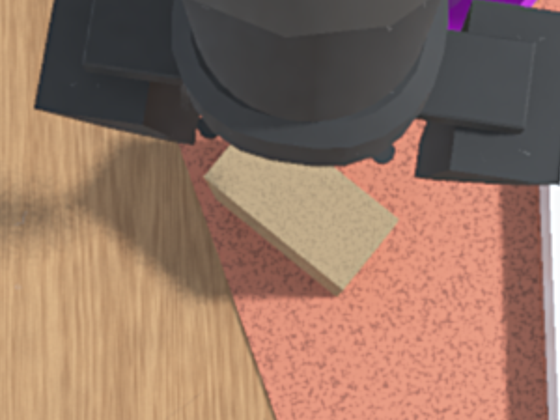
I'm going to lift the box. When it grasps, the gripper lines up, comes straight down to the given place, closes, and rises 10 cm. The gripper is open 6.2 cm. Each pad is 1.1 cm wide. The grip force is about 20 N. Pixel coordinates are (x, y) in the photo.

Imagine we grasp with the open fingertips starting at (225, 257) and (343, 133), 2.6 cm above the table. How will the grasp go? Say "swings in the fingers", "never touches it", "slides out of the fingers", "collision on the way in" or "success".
success
